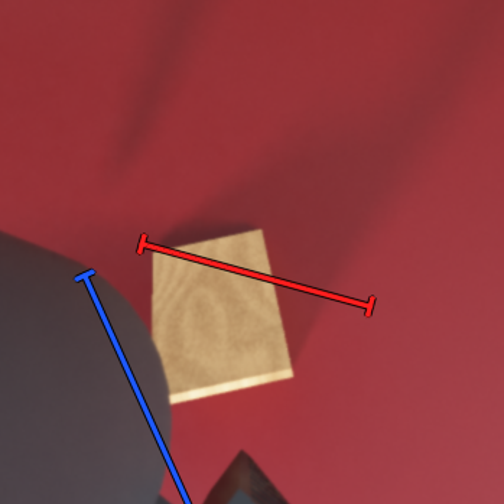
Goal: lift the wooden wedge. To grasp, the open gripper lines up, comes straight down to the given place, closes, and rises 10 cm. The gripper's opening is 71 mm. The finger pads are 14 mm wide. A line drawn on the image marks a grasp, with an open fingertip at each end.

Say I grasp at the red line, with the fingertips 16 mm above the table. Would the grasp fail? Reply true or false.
true
